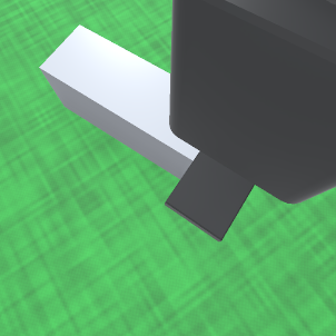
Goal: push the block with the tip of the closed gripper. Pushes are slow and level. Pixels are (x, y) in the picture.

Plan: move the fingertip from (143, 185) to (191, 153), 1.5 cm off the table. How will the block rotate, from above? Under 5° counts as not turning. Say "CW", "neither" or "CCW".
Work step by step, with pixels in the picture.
In the picture, it goes mostly right.
The center of mass is at (134, 106). Projected to the push's height, it's at (136, 113).
The push's line passes below the center of mass.
Pushing right, below the center of mass, turns it counterclockwise.
Answer: CCW
